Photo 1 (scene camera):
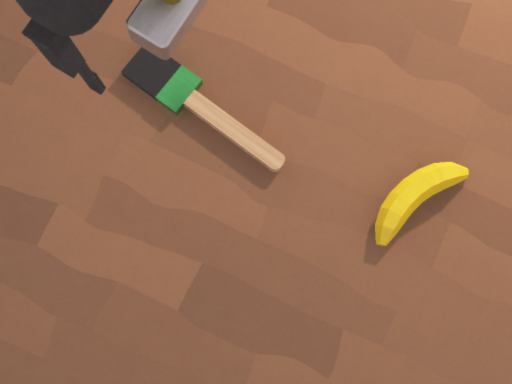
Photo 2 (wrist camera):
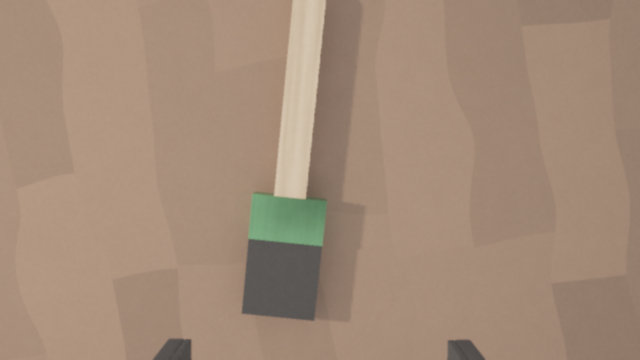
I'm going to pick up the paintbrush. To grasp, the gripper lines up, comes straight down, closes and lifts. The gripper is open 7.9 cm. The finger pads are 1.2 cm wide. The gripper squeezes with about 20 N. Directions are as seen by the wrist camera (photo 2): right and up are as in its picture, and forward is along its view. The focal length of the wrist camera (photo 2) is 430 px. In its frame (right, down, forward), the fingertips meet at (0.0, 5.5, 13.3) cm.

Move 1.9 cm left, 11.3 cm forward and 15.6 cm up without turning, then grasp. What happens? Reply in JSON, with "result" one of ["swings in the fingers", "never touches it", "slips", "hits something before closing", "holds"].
{"result": "holds"}

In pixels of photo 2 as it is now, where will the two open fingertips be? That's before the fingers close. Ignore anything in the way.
(217, 3) and (355, 4)

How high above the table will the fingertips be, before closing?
0.3 cm
